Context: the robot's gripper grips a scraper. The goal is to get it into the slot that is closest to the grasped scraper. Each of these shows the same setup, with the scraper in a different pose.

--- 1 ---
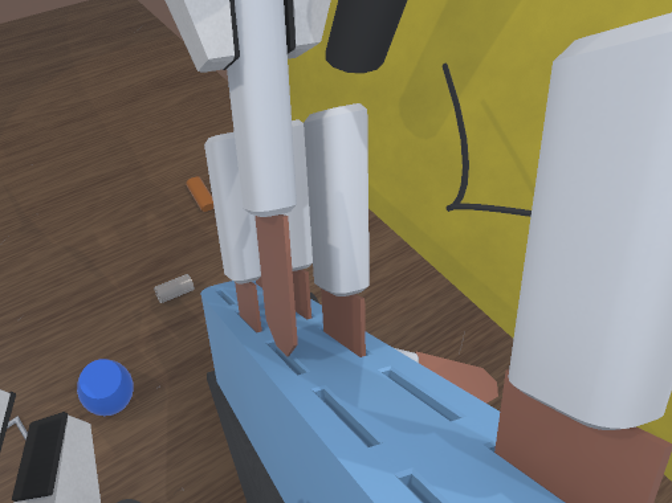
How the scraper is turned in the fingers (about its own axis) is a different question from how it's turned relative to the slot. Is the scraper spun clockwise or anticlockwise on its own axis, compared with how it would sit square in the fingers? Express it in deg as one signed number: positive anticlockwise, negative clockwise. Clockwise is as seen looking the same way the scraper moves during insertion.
0.0
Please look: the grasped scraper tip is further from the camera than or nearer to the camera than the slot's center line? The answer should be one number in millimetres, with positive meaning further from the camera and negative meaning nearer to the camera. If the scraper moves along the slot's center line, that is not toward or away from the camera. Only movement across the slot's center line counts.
+1.9
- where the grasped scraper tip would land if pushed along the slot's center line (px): [282, 352]
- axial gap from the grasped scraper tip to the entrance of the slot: 0.9 mm

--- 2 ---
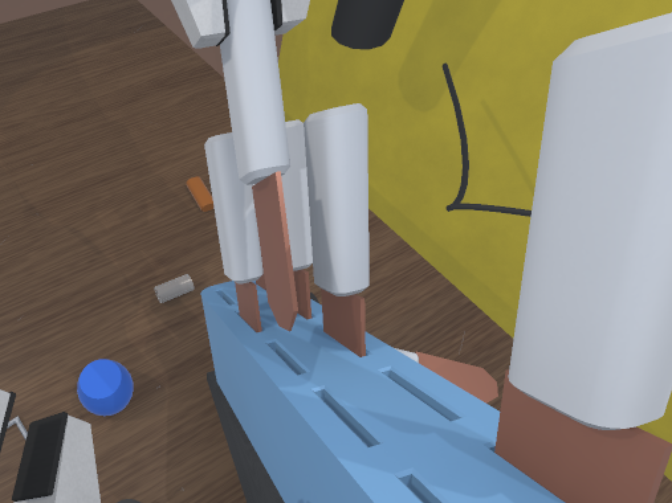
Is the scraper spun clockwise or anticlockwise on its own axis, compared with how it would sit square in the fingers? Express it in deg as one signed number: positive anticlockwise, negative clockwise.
+0.2
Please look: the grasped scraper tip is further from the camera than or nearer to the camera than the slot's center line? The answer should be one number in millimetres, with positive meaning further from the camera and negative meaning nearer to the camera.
-2.0
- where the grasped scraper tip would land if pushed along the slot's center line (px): [287, 357]
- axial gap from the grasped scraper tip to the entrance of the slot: 11.6 mm

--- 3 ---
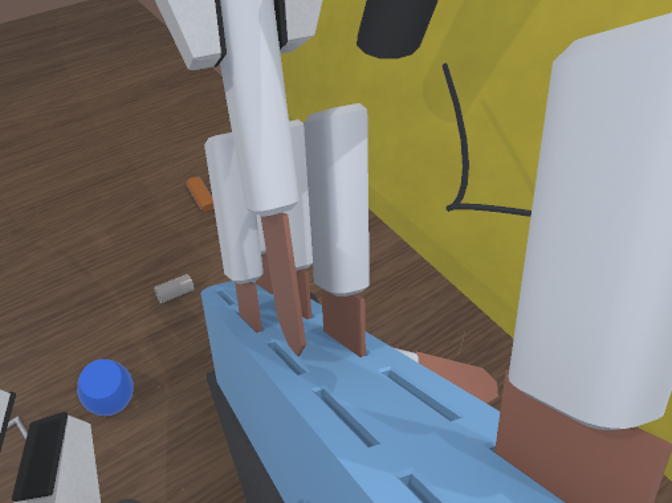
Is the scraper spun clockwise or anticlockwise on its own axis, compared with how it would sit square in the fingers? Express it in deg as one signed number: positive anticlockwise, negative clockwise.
0.0
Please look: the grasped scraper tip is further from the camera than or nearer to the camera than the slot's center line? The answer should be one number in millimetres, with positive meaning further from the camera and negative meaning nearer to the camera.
-0.2
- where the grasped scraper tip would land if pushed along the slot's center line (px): [294, 354]
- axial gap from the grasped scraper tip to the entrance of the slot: 1.8 mm

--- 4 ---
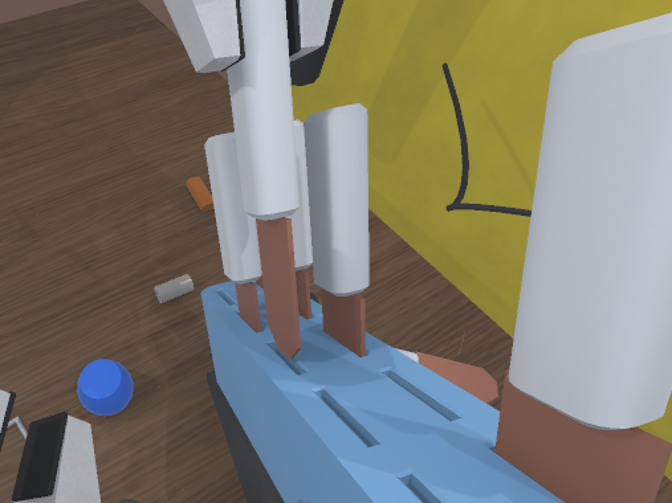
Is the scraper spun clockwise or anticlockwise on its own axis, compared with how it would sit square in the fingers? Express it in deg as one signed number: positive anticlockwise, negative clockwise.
-7.6
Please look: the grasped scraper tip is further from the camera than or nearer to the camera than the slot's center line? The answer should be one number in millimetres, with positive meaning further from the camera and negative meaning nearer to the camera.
+0.6
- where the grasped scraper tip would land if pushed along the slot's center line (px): [284, 354]
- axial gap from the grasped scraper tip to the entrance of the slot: 0.2 mm
